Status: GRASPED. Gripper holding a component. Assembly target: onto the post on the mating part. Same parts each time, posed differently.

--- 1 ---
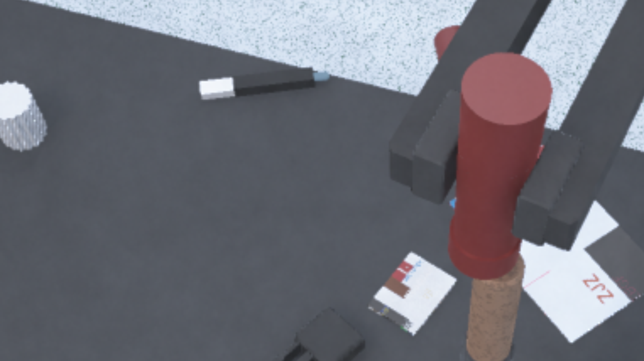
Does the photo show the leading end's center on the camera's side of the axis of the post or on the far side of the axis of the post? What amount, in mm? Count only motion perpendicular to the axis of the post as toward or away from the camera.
Camera's side, 1.3 mm
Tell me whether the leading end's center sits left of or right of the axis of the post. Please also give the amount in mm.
Left, 4.6 mm
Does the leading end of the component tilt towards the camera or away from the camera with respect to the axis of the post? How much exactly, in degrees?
Towards, 1°
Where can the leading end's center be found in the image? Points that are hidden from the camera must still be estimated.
[483, 249]

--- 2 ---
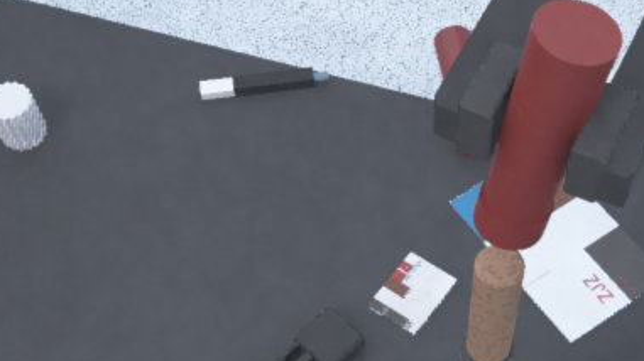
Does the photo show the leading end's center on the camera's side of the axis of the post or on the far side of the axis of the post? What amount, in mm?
Far side, 1.7 mm
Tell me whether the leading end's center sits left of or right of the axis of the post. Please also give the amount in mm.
Right, 0.6 mm
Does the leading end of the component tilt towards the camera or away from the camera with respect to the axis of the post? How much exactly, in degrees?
Towards, 6°
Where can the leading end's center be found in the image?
[508, 221]

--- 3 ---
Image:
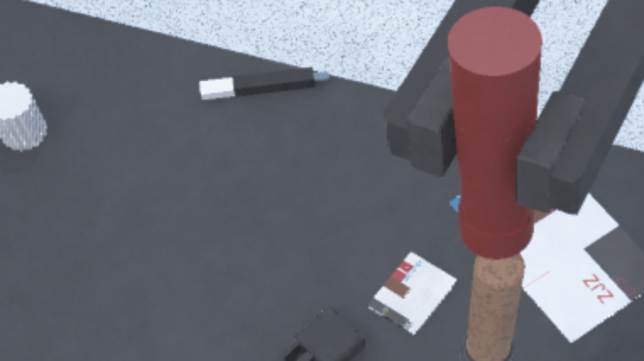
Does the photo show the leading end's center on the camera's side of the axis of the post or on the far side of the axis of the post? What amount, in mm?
Camera's side, 1.5 mm
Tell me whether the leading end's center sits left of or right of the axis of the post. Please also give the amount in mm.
Left, 2.0 mm
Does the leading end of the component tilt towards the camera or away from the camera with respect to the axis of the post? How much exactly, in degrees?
Towards, 3°
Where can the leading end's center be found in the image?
[496, 229]

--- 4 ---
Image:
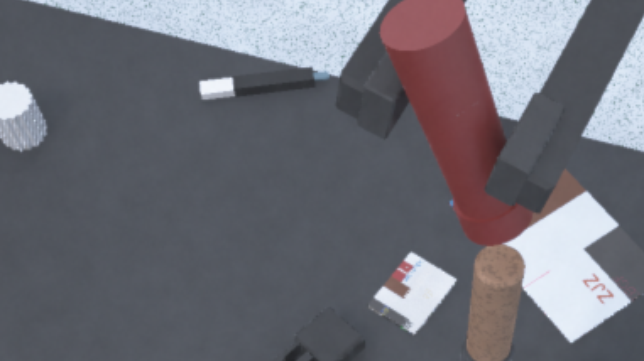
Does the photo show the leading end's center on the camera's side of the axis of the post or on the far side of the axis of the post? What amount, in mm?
Far side, 4.4 mm
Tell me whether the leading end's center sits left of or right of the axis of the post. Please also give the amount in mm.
Left, 2.2 mm
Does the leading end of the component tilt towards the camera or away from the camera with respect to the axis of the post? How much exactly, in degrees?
Towards, 8°
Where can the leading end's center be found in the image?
[497, 218]
